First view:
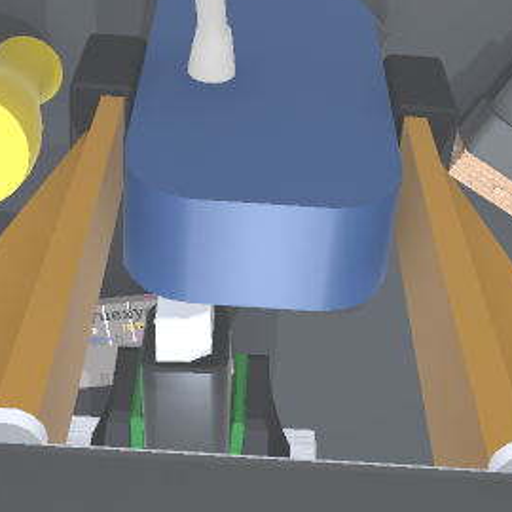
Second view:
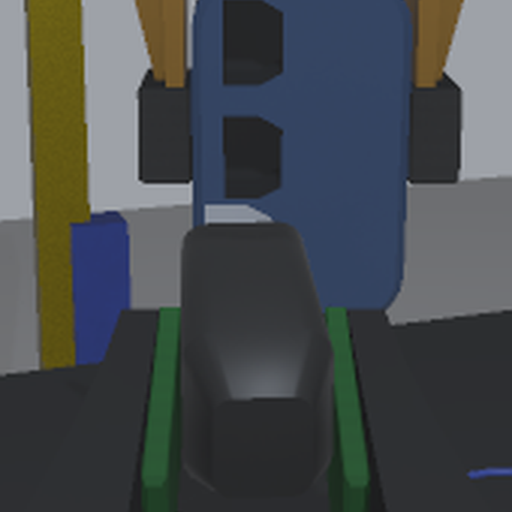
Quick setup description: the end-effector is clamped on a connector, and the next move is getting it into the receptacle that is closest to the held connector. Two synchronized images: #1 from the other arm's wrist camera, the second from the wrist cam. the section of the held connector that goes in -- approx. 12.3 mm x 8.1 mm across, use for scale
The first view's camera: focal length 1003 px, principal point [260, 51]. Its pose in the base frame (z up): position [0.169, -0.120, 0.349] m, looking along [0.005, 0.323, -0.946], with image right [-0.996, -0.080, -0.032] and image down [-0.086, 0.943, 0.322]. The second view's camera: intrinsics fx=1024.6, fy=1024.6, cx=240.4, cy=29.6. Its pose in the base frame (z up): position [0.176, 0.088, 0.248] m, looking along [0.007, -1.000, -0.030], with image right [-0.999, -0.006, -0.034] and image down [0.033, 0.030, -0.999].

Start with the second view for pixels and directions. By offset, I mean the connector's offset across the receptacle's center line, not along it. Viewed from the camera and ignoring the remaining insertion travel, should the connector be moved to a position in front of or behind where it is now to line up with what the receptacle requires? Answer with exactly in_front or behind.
in_front
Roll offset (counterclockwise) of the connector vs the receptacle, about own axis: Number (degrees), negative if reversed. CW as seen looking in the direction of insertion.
0
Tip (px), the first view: [185, 290]
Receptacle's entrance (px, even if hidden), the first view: [205, 171]
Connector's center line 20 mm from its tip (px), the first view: [187, 384]
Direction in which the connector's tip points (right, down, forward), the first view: [0.02, -0.88, -0.48]
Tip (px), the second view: [238, 251]
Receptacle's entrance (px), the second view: [252, 158]
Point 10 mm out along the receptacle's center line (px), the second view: [253, 182]
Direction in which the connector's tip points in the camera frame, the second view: [-0.05, -0.20, 0.98]
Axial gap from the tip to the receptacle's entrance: 0.0249 m
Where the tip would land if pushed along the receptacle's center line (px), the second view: [238, 179]
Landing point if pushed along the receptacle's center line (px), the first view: [192, 156]
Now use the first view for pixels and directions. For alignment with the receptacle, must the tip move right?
Yes
